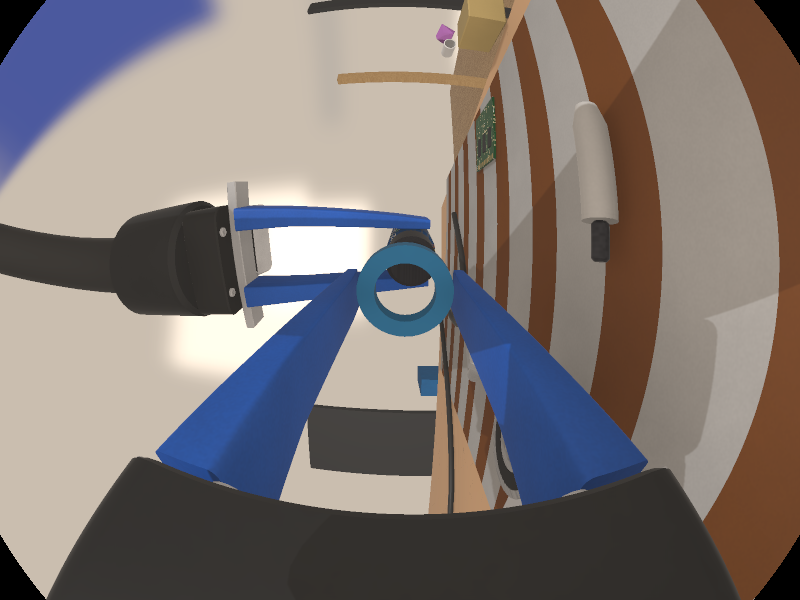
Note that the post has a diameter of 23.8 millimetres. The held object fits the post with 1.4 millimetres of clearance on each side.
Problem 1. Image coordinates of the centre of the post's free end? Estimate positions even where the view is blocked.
(411, 262)
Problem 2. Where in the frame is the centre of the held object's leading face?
(405, 287)
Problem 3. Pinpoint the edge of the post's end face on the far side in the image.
(411, 283)
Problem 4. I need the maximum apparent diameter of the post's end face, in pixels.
44 px
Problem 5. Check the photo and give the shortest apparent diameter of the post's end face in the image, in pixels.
42 px
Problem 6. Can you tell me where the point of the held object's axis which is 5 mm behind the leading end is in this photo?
(405, 291)
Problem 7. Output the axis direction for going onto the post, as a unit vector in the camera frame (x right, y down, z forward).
[0.02, -0.37, 0.93]
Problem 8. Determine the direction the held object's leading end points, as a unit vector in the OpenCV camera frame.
[0.02, -0.37, 0.93]
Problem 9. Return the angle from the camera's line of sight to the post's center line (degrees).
14°
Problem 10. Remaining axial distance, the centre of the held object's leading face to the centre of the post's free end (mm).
Hard to tell from nearly end-on: roughly 0 to 13 mm. A side view would settle it.
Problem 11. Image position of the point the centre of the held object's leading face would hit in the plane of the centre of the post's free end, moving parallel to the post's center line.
(405, 284)
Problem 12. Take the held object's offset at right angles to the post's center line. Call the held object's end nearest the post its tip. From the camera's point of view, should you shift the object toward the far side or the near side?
The near side
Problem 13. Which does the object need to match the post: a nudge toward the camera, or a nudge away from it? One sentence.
It needs a nudge toward the camera.
